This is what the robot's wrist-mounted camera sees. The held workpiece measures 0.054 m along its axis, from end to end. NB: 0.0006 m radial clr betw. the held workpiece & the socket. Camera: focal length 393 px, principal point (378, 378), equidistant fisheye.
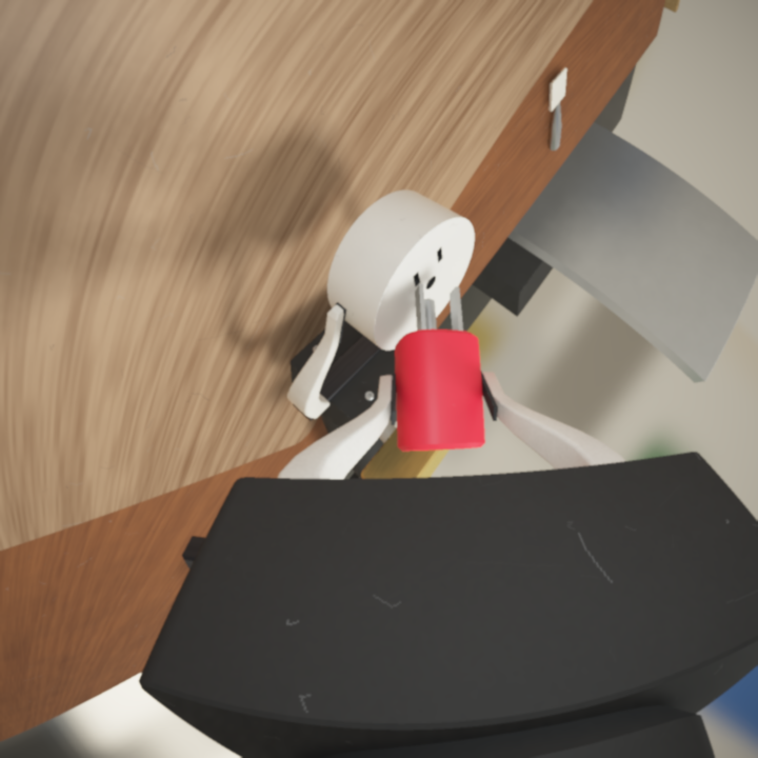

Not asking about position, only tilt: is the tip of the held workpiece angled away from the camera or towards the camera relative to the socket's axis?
Away

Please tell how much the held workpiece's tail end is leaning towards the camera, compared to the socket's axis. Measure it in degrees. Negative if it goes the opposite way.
15

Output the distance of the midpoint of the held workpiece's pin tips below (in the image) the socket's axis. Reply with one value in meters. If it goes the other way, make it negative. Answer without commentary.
0.005

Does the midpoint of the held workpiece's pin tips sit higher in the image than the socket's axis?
No

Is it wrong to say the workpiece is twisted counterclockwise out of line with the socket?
Yes

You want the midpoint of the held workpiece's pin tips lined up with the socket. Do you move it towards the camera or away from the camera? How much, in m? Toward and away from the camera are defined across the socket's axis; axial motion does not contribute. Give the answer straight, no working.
Towards, 0.001 m

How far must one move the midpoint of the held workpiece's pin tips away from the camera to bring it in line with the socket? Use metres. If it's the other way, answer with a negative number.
-0.001
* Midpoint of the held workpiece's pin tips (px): (432, 294)
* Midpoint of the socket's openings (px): (429, 274)
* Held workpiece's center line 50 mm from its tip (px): (440, 436)
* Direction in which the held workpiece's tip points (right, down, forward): [-0.02, -0.98, 0.20]
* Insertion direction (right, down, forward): [-0.72, -0.60, 0.34]
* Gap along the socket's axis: 0.005 m
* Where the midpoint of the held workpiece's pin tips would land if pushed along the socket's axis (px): (422, 287)
